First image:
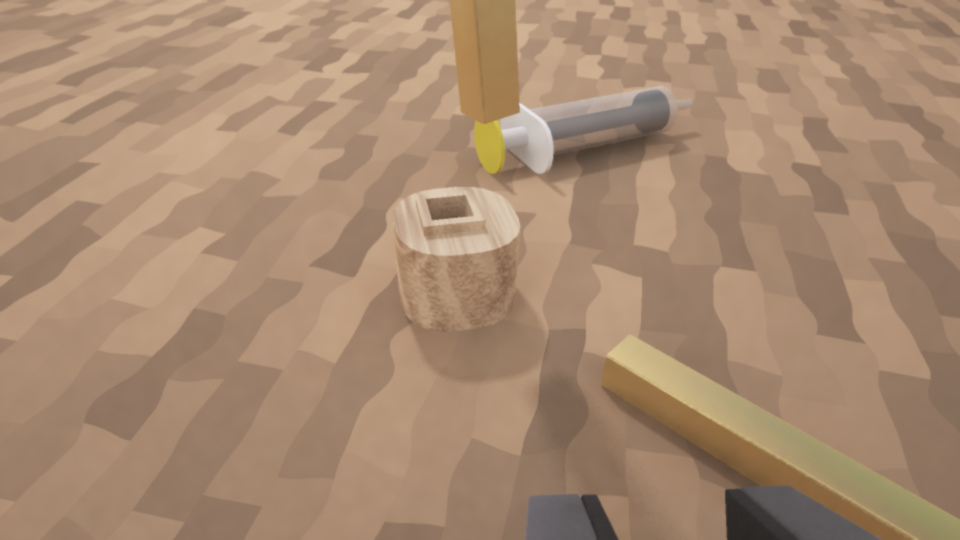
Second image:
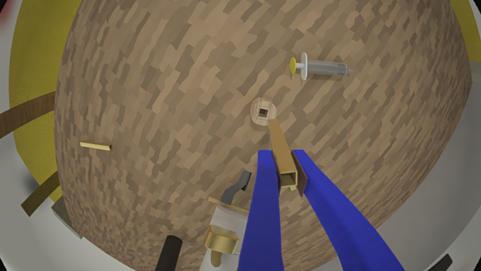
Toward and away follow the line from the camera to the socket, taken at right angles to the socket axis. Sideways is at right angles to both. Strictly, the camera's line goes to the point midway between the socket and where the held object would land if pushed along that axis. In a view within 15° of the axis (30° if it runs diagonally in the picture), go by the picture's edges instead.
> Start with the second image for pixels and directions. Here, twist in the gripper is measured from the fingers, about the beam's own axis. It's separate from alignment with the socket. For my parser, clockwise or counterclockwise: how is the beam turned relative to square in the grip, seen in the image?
counterclockwise

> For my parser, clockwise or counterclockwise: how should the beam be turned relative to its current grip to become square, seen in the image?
clockwise

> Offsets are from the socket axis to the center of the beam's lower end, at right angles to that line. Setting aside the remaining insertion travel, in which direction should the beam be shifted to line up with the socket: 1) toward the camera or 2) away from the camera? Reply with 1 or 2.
1

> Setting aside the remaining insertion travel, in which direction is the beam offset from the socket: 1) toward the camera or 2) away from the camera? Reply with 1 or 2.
2

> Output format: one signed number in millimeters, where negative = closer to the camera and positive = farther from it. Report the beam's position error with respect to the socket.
7.6

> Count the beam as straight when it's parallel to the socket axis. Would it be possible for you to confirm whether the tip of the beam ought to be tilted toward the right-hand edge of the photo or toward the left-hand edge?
It ought to be tilted toward the left-hand edge.

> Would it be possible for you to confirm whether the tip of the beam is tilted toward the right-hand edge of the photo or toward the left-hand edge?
It is tilted toward the right-hand edge.

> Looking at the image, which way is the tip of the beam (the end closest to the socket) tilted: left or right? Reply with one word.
right

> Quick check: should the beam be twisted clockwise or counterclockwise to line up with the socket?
clockwise

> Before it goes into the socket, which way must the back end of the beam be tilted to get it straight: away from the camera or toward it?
The back end must be tilted 5° away from the camera.

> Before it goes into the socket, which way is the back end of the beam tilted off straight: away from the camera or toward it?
The back end is tilted 5° toward the camera.

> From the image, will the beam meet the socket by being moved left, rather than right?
Yes
